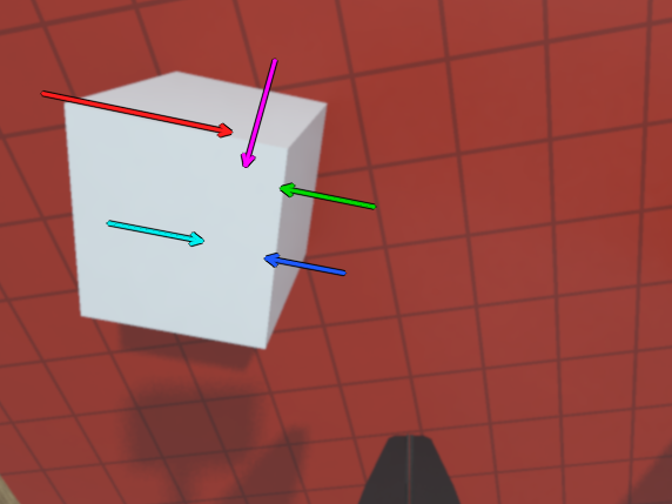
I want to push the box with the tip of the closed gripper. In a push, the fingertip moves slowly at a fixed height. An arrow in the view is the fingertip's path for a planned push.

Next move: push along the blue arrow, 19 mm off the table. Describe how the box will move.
It slides, and turns clockwise by about 30° (seen from above).
